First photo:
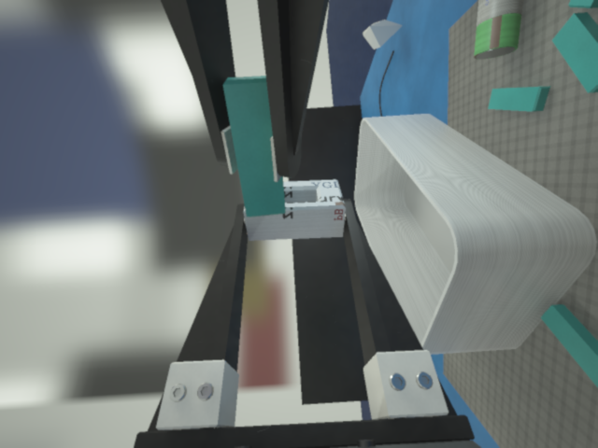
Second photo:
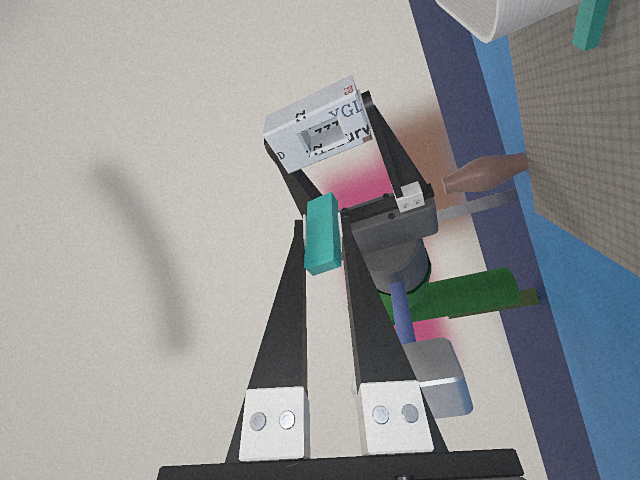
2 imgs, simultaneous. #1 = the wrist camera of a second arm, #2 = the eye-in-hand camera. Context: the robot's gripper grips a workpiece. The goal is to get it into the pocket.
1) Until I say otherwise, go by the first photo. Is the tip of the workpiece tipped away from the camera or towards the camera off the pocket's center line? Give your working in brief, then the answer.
If it were straight, the workpiece would be seen about 54° from end-on
It's seen about 58° from end-on
Its tail end leans 58 - 54 = 4° away from the camera, so its tip points towards the camera
So: towards
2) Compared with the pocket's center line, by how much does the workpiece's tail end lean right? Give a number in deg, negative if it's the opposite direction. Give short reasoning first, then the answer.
Tip at (266, 211)
30 mm back along its center line: (256, 132)
If it were straight, that would be at (256, 134)
The difference has a component of 0.5 px left
At about 3.19 px/mm, that's 0.5 / 3.19 = 0.2 mm
Its tail end leans asin(0.2 / 30) = 0° that way
So: 0
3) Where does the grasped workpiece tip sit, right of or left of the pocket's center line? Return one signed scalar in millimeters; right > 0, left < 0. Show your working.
Tip at (266, 211), pocket at (298, 193)
Gap along the axis ≈ 10.3 mm
Pushed straight in, it lands at (268, 232)
Its miss has a component of 32.2 px left
Scale that way ≈ 2.24 px/mm
Offset = 32.2 / 2.24 = 14.4 mm
So: -14.4
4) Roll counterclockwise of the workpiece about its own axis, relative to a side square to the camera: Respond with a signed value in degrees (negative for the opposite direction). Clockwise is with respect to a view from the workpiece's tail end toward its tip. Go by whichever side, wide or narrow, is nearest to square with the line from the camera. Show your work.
Across its tip, its midline runs from (249, 213) to (282, 210)
Square to the camera, that would run from (249, 213) to (282, 209)
So it's rolled about 2° clockwise
So: -2
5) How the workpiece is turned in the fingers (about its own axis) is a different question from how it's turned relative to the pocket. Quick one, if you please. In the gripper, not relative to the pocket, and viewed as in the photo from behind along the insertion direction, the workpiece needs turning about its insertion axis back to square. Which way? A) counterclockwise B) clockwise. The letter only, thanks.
B
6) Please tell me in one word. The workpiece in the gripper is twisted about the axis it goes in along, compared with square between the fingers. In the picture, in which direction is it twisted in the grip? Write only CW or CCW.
CCW
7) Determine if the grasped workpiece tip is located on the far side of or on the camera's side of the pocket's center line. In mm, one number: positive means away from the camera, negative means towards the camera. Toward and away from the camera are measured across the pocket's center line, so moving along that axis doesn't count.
-27.1
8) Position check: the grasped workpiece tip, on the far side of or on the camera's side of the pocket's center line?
camera's side
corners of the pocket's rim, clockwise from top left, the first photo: (279, 188), (316, 187), (318, 199), (279, 201)
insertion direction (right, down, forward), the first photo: [0.02, 0.78, 0.63]
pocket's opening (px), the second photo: (323, 137)
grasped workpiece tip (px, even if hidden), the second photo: (322, 200)
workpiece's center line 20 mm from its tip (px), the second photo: (322, 226)
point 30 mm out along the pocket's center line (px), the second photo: (325, 177)
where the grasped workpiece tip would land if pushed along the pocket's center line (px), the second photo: (322, 187)
